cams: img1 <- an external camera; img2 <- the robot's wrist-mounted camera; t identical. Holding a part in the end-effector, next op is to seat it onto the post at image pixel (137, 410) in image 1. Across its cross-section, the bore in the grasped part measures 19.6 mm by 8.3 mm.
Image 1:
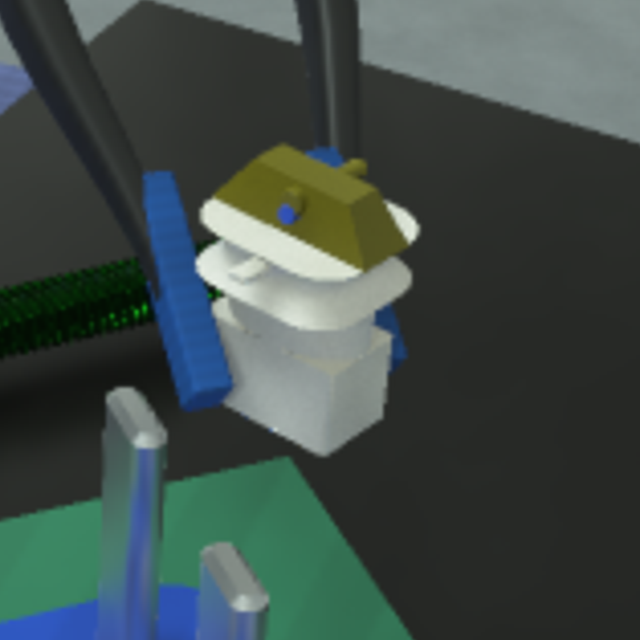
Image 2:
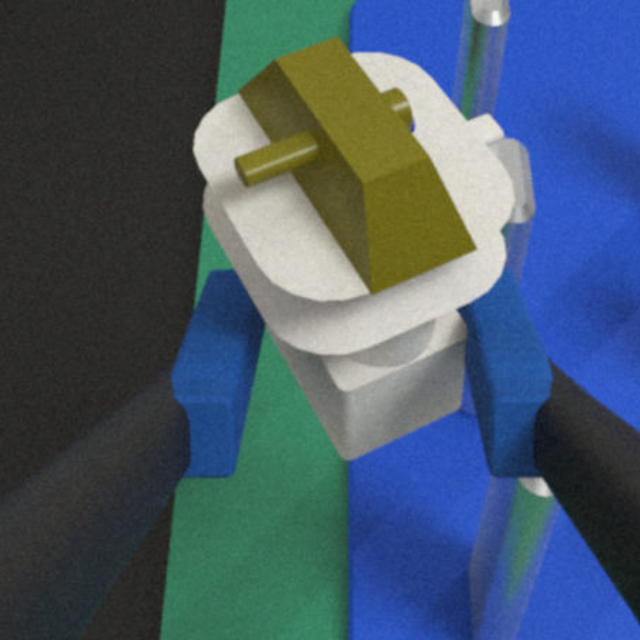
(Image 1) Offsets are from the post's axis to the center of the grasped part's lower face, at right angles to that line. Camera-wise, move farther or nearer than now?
Nearer

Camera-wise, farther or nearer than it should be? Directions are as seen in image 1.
Farther

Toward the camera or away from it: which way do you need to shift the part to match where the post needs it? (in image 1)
Toward

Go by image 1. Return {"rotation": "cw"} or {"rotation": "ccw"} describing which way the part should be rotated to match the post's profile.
{"rotation": "cw"}

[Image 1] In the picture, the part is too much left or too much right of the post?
Too much right

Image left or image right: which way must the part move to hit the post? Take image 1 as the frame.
Image left

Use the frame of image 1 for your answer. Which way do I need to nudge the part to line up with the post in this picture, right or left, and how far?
Left, 26.9 mm

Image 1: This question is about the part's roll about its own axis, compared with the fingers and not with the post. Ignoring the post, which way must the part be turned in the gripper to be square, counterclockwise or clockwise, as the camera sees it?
It must be turned clockwise in the gripper.
